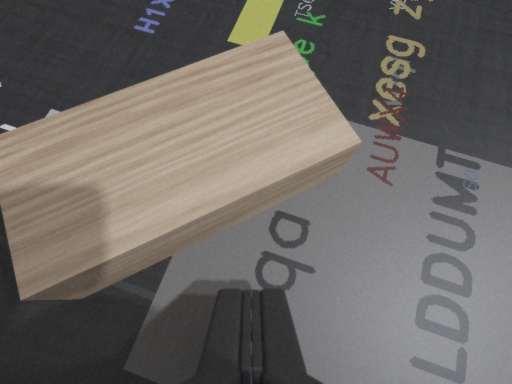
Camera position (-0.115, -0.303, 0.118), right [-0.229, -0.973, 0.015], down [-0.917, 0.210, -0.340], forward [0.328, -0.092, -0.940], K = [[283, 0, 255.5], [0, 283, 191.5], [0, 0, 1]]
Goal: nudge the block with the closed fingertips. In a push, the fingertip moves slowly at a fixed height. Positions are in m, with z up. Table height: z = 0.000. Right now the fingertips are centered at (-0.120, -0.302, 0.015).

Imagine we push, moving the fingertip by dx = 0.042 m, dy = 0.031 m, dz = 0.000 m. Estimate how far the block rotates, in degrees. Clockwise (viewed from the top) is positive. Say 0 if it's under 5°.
21
